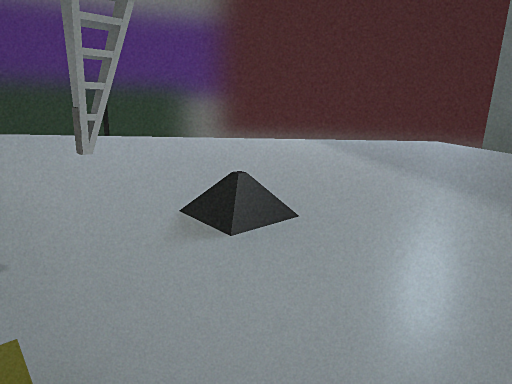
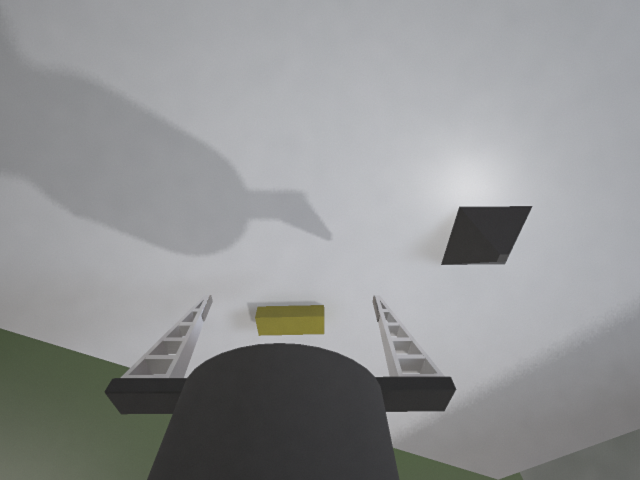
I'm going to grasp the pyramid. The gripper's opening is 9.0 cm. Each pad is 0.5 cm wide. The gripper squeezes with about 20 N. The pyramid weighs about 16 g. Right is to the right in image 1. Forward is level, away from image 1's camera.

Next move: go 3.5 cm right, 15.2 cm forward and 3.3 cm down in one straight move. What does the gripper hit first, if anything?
Nothing
